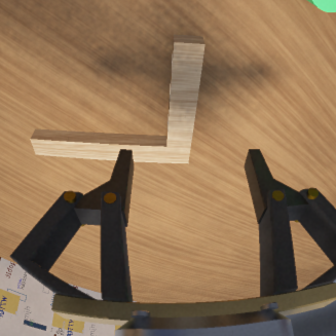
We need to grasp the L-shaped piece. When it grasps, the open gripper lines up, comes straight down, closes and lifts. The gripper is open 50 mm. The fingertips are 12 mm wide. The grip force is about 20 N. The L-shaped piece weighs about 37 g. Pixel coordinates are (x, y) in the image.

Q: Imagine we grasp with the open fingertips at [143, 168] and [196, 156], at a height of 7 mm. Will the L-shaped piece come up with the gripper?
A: No
